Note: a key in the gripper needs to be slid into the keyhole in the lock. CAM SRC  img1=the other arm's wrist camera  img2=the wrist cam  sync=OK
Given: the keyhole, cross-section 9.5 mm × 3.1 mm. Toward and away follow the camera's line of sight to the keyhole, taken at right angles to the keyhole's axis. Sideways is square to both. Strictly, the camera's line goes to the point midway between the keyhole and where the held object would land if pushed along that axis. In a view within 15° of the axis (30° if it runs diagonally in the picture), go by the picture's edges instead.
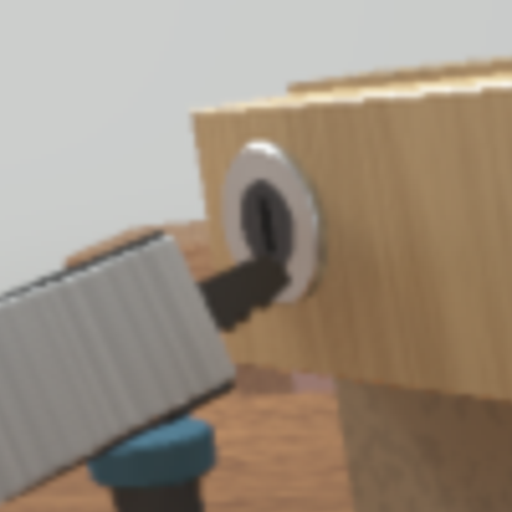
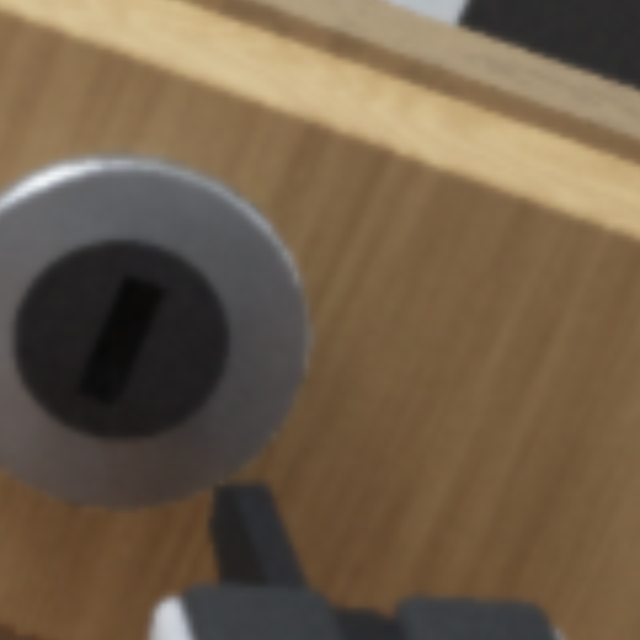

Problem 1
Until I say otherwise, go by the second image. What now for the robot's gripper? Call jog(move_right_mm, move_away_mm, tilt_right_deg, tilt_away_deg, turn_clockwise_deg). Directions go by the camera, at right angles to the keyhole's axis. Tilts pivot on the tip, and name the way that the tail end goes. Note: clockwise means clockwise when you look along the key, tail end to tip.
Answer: jog(-3.2, -11.7, 0, -11, 16)

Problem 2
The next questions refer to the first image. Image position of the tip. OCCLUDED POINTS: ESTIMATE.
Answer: (283, 275)

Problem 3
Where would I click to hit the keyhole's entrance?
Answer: (267, 224)

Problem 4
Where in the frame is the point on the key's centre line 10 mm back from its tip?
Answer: (238, 296)

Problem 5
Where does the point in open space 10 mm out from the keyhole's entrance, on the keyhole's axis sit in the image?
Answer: (216, 235)

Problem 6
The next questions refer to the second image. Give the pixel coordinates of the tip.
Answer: (229, 510)

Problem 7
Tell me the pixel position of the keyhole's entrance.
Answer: (120, 340)

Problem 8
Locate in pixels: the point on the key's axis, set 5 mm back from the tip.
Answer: (246, 556)

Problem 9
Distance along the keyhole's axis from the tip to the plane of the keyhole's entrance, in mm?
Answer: 5.2 mm

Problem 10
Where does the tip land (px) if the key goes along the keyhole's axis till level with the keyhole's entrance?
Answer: (216, 476)

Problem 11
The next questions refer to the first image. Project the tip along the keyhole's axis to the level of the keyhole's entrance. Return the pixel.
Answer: (310, 269)
